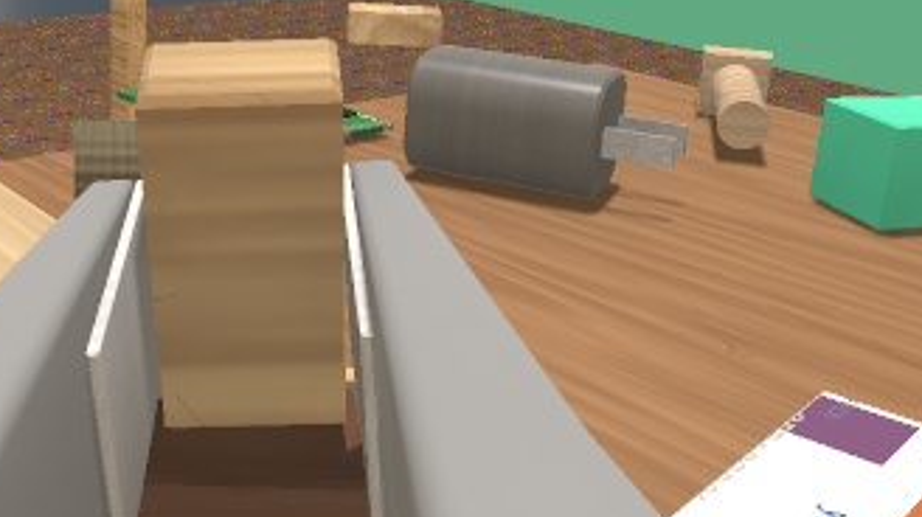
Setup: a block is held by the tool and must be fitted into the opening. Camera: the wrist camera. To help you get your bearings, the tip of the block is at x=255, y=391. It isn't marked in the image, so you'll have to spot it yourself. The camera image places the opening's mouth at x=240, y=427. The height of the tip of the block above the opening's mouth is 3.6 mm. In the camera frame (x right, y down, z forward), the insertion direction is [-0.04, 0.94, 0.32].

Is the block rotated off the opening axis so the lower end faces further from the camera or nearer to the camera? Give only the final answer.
Further
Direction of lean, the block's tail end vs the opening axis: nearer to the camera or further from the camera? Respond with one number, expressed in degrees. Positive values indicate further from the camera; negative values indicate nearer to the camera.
-12
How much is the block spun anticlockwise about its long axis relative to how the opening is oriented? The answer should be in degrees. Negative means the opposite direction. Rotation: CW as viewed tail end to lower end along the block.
-1
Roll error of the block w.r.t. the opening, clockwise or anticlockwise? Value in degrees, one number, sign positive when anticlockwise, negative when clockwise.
-1
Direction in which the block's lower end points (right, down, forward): [0.03, 0.86, 0.51]
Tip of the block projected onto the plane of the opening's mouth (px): x=254, y=428
